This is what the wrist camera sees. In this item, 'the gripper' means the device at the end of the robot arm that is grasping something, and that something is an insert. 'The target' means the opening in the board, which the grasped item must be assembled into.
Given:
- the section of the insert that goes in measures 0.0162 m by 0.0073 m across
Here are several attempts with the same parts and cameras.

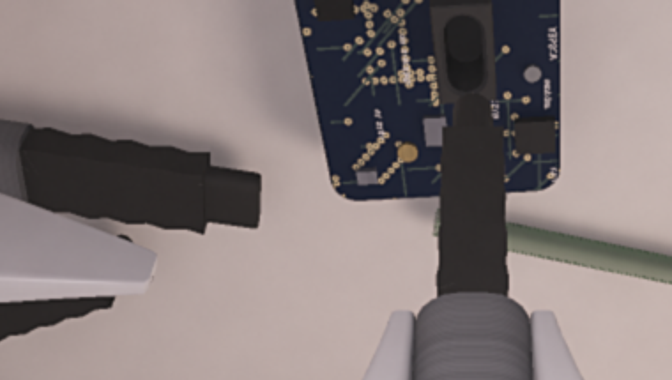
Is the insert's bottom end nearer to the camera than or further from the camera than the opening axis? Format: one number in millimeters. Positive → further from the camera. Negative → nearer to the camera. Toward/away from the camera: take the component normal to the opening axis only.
-0.2
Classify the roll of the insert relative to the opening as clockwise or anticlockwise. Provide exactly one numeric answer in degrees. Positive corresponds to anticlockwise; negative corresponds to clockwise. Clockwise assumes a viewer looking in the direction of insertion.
-4
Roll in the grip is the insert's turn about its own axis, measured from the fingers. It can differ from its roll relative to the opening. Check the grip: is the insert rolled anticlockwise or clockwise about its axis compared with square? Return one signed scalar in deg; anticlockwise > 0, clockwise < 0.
0
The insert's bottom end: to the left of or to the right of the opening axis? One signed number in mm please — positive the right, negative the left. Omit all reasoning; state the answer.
1.8
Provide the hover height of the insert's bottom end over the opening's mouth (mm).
28.5

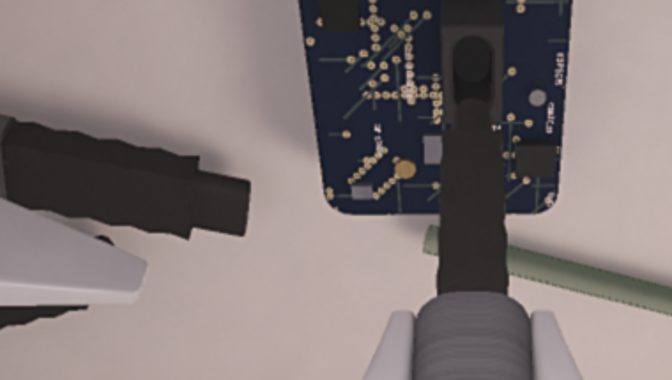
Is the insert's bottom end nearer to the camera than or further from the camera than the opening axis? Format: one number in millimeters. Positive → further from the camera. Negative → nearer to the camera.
0.0
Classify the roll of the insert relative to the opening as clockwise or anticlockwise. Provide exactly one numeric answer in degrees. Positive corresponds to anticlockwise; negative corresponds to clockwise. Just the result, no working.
0
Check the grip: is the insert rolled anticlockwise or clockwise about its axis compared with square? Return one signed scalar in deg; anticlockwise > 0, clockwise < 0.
0
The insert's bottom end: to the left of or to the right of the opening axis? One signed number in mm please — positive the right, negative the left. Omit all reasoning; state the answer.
0.0
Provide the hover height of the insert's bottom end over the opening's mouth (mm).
22.0

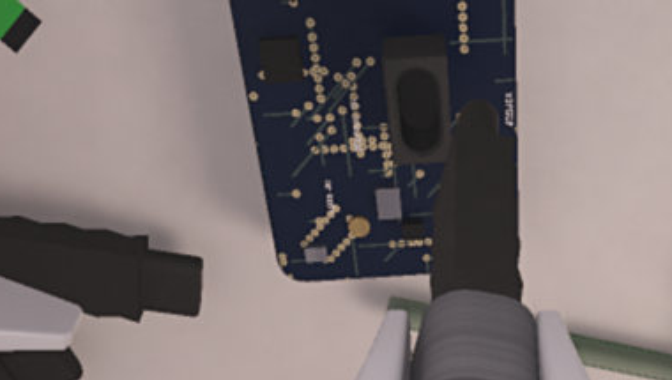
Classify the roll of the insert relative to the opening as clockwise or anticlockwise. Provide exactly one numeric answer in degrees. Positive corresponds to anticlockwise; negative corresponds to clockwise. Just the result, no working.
-16
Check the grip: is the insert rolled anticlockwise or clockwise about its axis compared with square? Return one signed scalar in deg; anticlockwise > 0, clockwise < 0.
-14
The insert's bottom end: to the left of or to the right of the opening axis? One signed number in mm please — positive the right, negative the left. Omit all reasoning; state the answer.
9.9
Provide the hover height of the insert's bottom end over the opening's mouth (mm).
13.0

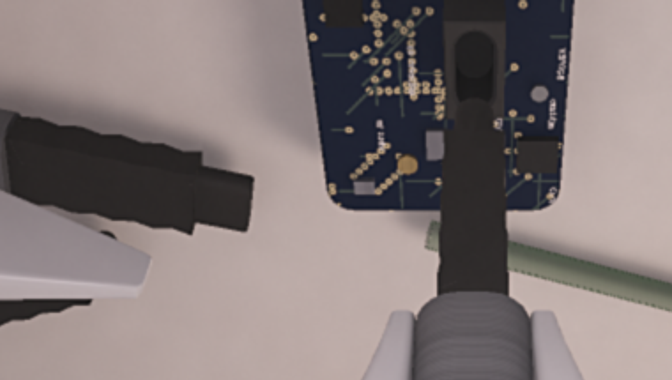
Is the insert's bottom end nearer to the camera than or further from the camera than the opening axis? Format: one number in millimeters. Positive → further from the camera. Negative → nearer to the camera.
0.0
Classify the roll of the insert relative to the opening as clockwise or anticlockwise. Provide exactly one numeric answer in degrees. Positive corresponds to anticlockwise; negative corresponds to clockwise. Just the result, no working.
0
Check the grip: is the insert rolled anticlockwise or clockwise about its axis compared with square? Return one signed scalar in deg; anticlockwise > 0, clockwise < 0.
0
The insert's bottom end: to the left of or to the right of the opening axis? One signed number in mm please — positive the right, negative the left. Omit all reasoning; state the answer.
0.0
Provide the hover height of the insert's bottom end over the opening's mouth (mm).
23.4

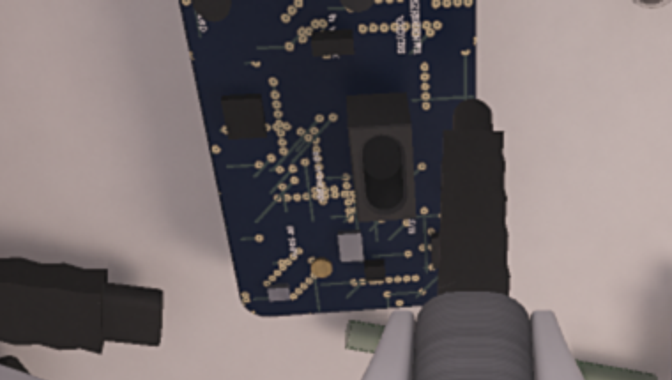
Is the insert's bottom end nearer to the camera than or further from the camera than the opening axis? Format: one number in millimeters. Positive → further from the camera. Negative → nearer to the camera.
-10.5
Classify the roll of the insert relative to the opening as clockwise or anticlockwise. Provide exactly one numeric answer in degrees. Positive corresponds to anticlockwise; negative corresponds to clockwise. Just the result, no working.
-1
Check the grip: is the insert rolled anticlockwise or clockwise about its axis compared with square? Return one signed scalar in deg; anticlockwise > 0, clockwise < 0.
-1
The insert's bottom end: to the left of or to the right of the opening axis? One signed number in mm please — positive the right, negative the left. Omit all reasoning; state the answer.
18.3
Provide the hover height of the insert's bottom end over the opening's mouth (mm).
9.7
